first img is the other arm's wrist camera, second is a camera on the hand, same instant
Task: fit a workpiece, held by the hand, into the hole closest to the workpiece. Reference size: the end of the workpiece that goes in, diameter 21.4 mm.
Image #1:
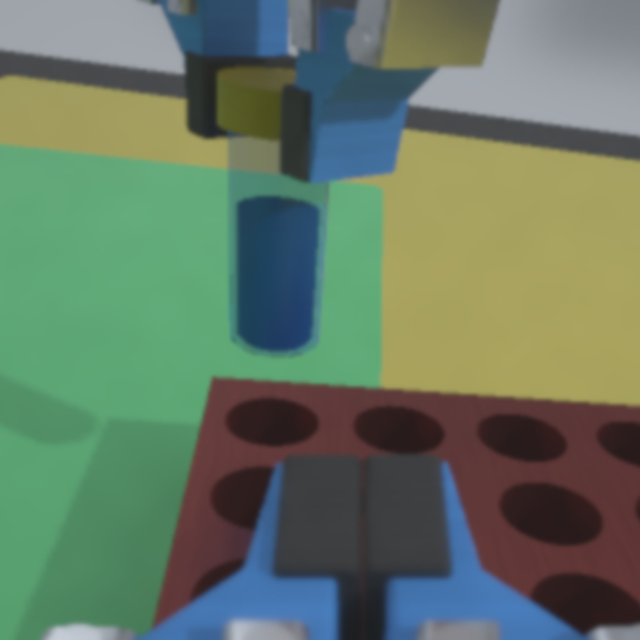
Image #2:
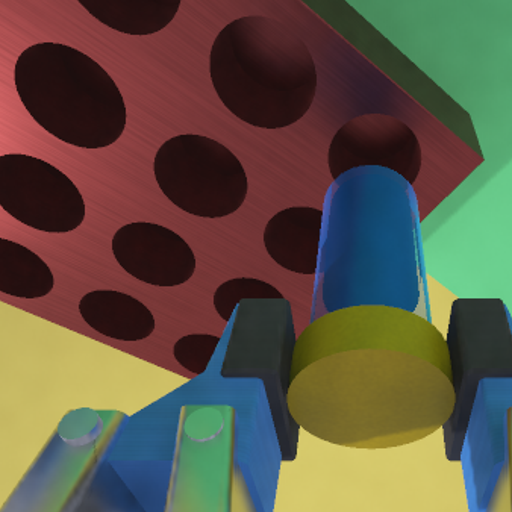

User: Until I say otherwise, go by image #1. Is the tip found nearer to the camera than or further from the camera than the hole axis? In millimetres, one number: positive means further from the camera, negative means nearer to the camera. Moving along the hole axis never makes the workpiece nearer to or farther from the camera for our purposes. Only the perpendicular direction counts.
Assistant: -1.4
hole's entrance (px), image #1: [272, 421]
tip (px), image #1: [274, 339]
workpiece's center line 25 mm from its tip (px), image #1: [277, 234]
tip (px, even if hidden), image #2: [370, 206]
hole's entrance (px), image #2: [374, 160]
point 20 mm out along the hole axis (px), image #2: [375, 201]
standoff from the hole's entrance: 23.5 mm
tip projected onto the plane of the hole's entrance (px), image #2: [370, 157]
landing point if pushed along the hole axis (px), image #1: [271, 423]
